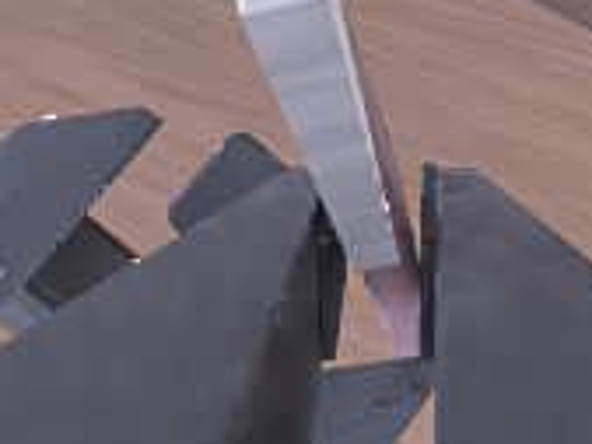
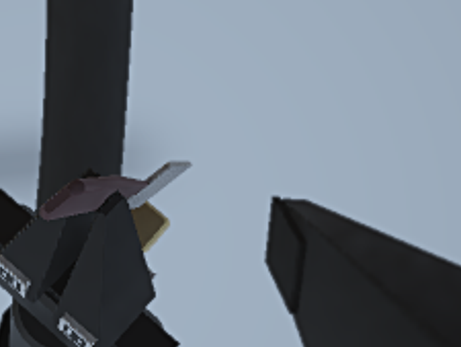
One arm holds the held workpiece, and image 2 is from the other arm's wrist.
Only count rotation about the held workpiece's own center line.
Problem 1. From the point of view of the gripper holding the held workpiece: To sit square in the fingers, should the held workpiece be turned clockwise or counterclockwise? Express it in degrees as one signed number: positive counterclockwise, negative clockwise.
-14

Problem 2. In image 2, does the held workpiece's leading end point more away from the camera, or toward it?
toward

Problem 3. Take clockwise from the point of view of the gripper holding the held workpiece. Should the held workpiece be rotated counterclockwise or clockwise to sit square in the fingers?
clockwise
